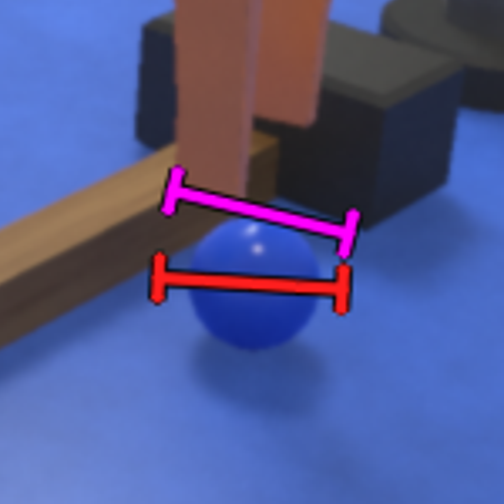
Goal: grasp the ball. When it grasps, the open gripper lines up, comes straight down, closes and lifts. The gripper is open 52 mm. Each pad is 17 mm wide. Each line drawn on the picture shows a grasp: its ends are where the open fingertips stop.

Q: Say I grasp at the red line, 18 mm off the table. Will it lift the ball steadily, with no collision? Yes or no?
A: Yes
